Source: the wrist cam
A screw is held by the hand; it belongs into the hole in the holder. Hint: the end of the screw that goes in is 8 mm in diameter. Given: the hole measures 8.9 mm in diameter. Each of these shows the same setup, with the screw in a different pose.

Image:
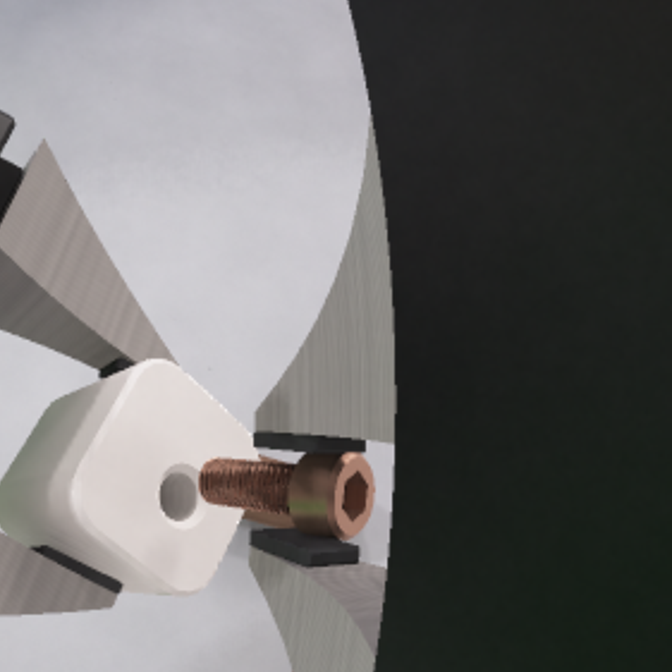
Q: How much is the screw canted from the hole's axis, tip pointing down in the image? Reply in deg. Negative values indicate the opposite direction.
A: -10
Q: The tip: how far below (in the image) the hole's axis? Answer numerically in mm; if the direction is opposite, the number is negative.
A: -1.9
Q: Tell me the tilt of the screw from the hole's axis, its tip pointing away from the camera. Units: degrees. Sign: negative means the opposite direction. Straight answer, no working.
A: -5
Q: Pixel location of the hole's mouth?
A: (183, 496)

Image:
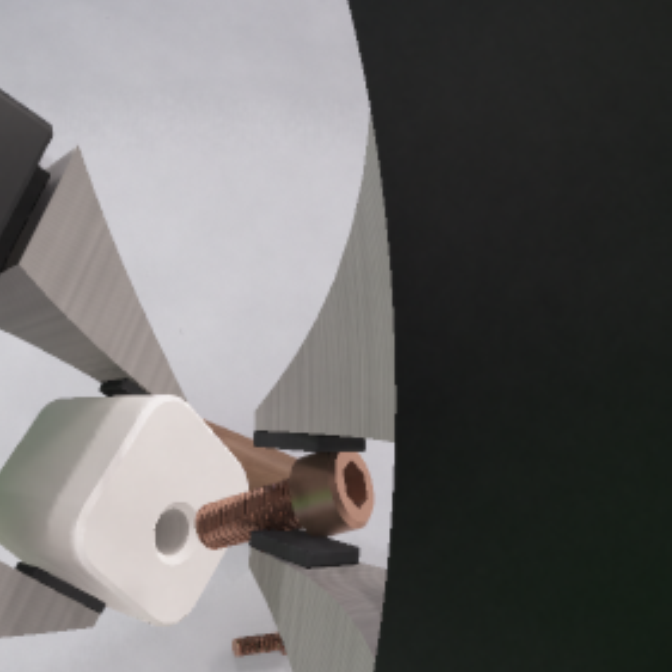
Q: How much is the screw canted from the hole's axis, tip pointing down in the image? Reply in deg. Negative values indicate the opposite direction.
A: 19
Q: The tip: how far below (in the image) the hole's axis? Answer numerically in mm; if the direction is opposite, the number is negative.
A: -2.2
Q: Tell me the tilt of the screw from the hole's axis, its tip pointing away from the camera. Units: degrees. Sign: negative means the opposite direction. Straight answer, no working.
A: 0
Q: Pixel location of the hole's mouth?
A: (177, 533)

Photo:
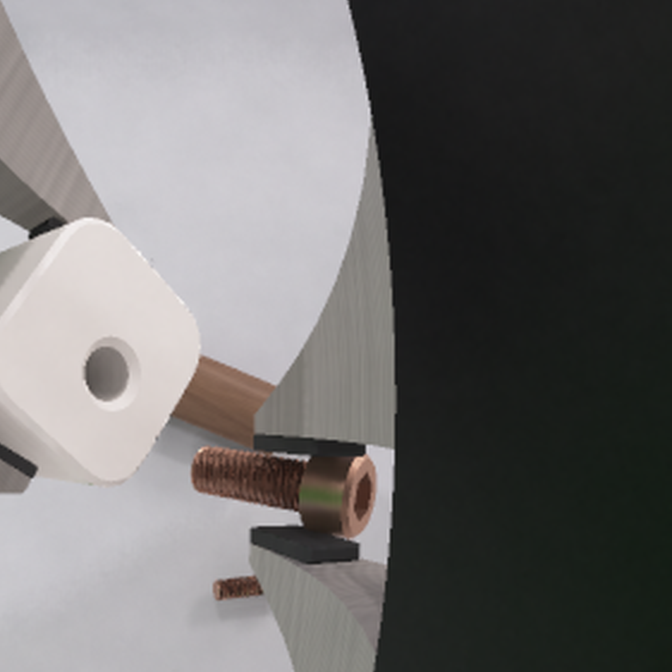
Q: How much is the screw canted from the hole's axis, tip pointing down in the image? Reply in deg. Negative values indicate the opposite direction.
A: -4
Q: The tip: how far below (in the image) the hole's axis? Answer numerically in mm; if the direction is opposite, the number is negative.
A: 15.0
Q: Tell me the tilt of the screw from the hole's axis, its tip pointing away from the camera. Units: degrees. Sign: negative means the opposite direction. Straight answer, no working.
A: -11
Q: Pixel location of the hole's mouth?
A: (112, 373)

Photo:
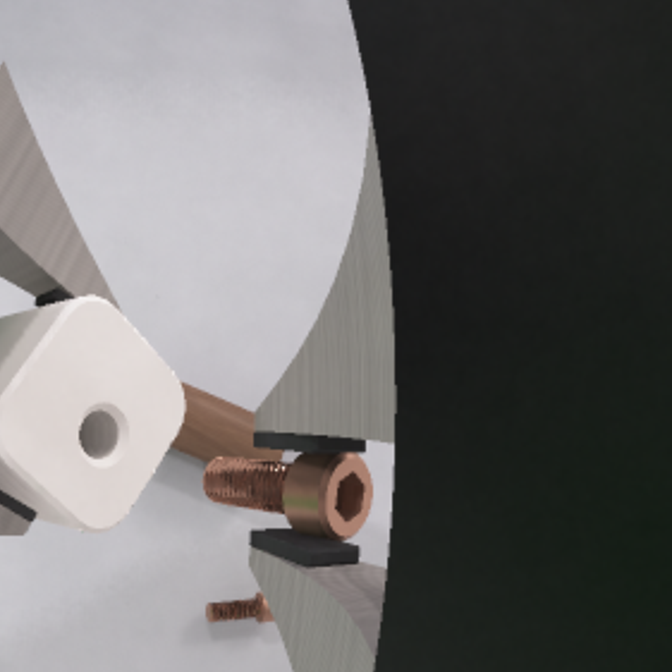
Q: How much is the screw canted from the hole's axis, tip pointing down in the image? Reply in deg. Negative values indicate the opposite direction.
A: -1
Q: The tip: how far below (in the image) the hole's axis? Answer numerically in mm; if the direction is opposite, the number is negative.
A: 6.0
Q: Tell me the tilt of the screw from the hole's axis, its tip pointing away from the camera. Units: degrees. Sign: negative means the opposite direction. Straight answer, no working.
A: 4
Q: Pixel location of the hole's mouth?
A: (103, 435)

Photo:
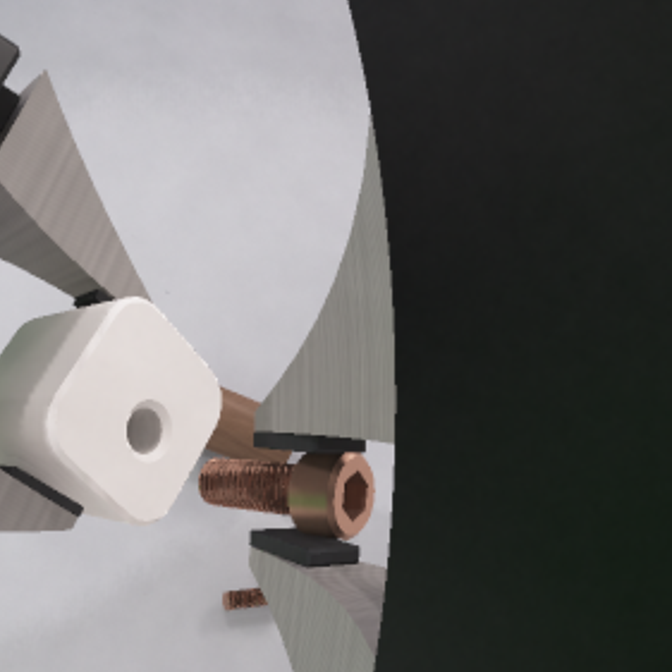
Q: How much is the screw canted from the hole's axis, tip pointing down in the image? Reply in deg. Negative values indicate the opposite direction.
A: 0
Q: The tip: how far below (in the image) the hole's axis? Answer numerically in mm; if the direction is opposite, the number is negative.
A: 8.0
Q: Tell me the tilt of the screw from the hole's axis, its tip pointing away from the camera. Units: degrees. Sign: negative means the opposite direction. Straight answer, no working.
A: 0
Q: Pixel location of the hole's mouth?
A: (149, 431)

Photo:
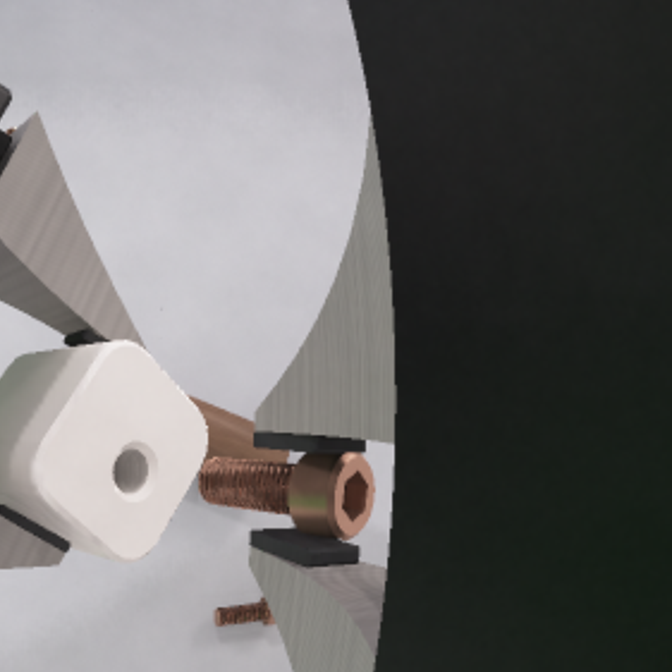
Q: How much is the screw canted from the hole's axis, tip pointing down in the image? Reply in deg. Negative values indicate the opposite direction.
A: 0
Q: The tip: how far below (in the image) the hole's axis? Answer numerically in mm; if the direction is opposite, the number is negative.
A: 0.0
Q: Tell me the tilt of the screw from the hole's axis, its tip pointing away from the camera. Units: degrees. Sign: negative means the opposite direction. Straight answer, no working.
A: 0
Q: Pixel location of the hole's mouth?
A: (135, 471)

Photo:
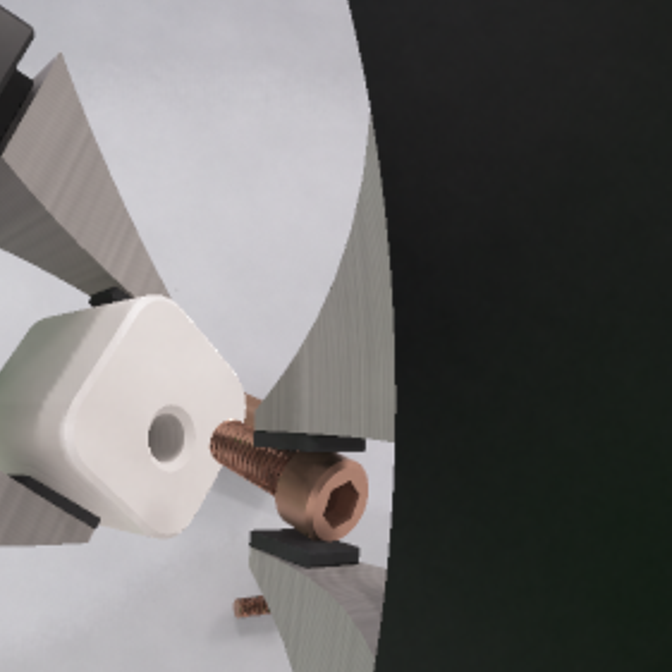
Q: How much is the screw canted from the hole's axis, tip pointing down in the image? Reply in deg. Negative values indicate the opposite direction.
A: -16
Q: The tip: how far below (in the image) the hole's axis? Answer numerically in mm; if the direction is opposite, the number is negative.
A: 0.0
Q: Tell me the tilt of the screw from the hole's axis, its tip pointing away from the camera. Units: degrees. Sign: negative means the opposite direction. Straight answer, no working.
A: 9
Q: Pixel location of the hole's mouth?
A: (171, 438)

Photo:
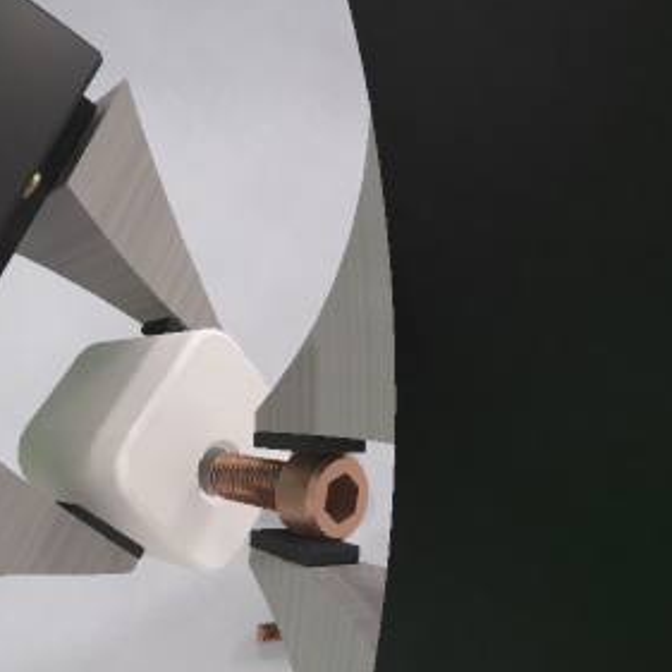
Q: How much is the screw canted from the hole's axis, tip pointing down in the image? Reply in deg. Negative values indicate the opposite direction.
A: -2
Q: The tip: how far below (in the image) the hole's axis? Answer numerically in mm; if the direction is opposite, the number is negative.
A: 0.3
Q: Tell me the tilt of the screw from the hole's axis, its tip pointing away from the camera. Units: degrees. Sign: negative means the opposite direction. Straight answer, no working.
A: 10
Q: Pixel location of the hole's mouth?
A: (221, 472)
